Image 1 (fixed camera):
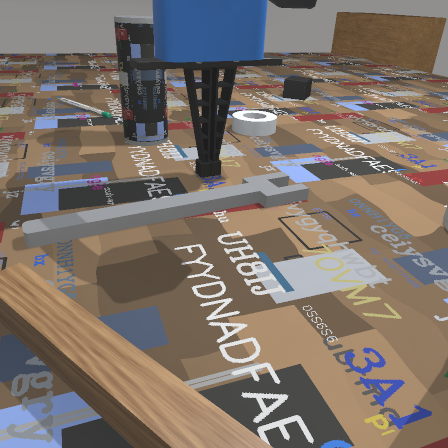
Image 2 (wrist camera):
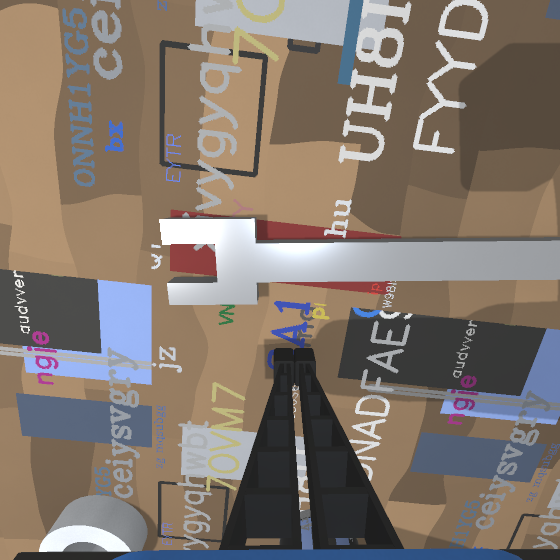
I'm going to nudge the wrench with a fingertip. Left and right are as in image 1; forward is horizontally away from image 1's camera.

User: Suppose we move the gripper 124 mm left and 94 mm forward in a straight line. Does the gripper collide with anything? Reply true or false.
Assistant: true
